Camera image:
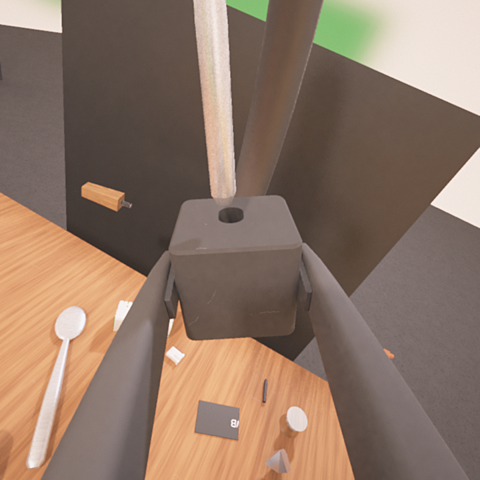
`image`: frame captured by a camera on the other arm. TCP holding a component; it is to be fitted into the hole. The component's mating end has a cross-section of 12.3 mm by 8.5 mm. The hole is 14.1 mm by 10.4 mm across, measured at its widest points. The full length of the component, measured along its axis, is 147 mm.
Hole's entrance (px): (230, 214)
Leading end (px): (224, 202)
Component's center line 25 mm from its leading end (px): (219, 129)
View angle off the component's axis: 67.7°
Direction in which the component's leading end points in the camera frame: [0.04, 0.86, 0.50]
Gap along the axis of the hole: 8.8 mm
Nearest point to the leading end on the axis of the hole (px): (229, 194)
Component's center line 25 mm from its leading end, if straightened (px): (219, 130)
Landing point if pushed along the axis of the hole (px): (225, 223)
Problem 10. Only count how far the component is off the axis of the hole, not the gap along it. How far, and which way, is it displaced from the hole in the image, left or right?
2.2 mm left
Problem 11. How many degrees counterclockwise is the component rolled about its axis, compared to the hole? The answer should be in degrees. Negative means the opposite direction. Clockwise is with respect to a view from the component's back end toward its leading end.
-3.0
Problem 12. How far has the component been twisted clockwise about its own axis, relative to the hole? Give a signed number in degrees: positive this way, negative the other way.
3.0
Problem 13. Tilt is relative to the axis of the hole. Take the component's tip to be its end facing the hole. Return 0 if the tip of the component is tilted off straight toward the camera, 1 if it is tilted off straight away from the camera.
0
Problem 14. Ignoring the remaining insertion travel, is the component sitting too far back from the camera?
No.
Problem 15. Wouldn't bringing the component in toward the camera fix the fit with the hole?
No
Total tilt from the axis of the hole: 2.3°
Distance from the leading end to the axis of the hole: 7.0 mm
